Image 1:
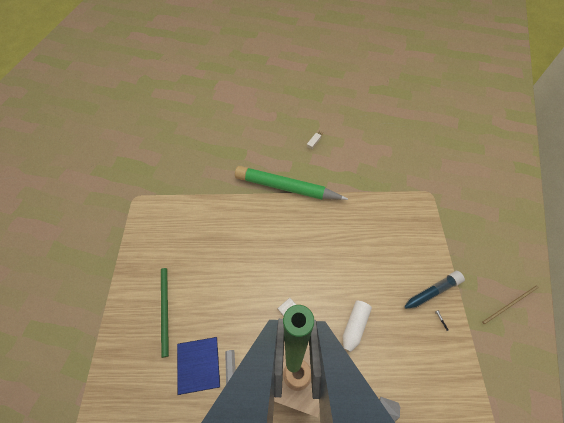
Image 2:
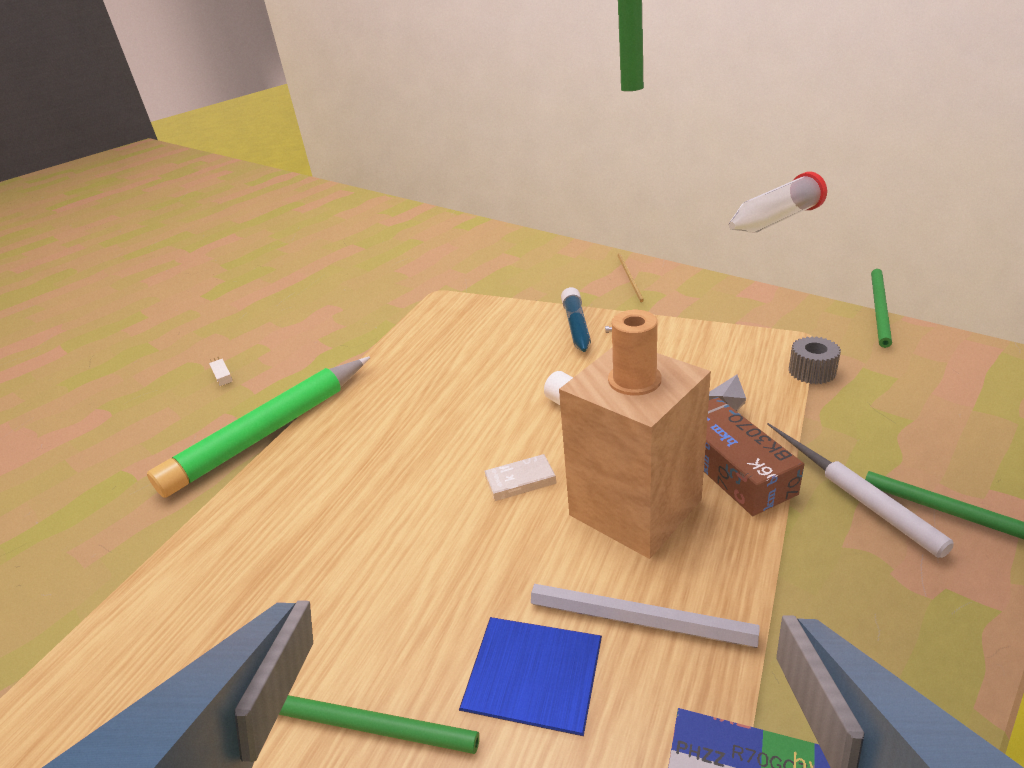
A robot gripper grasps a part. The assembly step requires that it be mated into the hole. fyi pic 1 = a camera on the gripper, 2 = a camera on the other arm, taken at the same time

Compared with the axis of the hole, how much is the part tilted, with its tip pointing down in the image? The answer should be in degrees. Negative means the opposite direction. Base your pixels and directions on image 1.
1

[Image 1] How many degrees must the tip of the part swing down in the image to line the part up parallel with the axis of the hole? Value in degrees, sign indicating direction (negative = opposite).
-1

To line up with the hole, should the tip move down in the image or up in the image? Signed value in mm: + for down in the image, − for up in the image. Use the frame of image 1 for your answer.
-0.9

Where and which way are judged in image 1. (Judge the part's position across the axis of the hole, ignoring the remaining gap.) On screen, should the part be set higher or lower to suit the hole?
higher

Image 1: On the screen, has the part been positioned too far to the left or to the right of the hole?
It has been positioned too far to the left.

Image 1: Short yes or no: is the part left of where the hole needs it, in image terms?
Yes
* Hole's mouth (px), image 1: [298, 372]
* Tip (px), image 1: [293, 364]
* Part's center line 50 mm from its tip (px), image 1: [295, 347]
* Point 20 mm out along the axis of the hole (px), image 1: [299, 370]
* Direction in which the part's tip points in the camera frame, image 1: [0.02, 0.51, 0.86]
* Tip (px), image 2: [632, 88]
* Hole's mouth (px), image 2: [634, 320]
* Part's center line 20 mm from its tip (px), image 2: [630, 16]
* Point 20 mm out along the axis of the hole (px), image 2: [634, 272]
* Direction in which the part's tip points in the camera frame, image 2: [0.13, 0.82, 0.56]
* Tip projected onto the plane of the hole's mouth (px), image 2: [633, 326]
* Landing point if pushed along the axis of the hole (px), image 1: [291, 374]

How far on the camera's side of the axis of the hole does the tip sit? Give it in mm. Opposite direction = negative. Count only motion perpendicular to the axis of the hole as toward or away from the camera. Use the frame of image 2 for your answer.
4.4

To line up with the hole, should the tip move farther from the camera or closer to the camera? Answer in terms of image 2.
Farther
